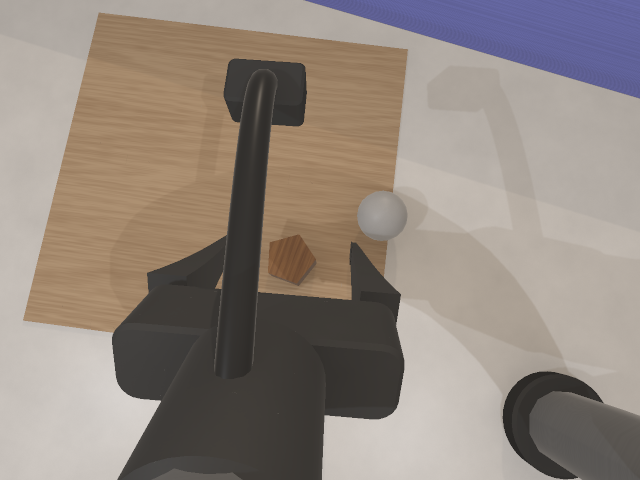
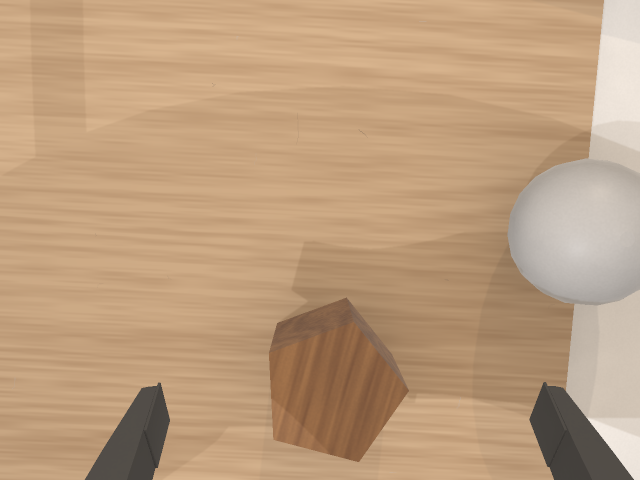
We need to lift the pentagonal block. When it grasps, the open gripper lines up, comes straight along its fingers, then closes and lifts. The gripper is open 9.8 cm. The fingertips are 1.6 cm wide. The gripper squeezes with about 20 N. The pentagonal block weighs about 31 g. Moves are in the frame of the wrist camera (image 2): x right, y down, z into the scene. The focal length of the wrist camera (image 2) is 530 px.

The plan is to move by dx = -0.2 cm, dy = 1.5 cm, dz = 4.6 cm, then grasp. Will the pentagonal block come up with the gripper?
Yes.

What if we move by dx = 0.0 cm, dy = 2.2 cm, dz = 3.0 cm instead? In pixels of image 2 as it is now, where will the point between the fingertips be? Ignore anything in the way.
[345, 441]

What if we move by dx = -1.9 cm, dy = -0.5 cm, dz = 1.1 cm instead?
[284, 372]

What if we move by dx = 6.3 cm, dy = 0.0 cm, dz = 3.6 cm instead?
[534, 368]

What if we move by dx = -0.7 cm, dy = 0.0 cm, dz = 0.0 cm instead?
[326, 401]

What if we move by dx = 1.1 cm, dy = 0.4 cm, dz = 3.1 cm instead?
[378, 383]

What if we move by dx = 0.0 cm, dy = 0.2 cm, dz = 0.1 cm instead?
[351, 407]
